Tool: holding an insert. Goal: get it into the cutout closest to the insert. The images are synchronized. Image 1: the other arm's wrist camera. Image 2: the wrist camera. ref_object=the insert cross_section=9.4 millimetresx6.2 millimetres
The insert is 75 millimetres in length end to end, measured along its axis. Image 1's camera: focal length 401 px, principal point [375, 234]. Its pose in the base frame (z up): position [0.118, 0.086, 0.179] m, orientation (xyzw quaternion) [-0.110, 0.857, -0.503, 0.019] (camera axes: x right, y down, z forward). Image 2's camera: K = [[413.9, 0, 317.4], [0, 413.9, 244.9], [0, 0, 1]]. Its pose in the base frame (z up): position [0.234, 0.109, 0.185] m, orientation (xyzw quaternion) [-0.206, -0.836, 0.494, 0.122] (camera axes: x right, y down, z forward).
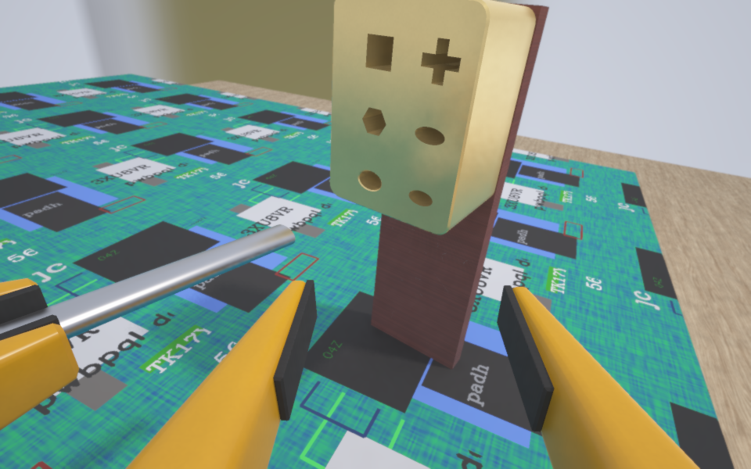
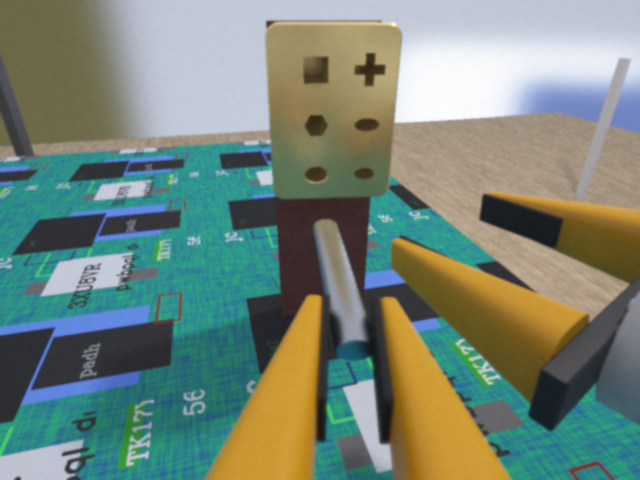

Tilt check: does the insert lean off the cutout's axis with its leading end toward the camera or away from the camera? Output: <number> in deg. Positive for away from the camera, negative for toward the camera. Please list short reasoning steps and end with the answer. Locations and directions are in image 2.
If it were straight, the insert would be seen about 27° from end-on
It's seen about 22° from end-on
Its rear end leans 27 - 22 = 5° toward the camera, so its leading end points away from the camera
Final answer: 5

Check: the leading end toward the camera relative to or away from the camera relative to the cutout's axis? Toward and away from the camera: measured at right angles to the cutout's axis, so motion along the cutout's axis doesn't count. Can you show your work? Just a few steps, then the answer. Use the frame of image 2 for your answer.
Image 2: leading end at [325, 226], cutout at [316, 174]
Image 1: leading end at [285, 234], cutout at [369, 180]
Let g be the gap along the axis, d the offset away from image 2's camera, and s the offset to the right in image 2
s ≈ -0.9 mm
In image 2 it looks 20.0 mm out along the axis: 0.33 g + 0.94 d + 0.01 s = 20.0
In image 1 it looks 31.2 mm out along the axis: 0.64 g + 0.31 d - 0.7 s = 31.2
Solving: g = 45.1 mm, d = 5.4 mm
Final answer: away
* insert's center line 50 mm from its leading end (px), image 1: [117, 299]
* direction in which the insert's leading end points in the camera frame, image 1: [0.57, -0.29, 0.77]
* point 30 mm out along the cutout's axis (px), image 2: [321, 199]
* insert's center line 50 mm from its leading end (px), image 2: [341, 292]
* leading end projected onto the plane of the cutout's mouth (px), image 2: [316, 185]
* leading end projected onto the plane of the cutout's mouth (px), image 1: [368, 193]

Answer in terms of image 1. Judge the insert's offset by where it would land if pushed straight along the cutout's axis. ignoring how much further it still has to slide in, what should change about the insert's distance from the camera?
make it closer

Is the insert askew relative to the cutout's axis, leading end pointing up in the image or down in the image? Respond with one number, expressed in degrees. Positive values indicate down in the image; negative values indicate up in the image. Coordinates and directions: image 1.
4

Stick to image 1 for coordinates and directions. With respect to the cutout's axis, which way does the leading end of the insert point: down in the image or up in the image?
down
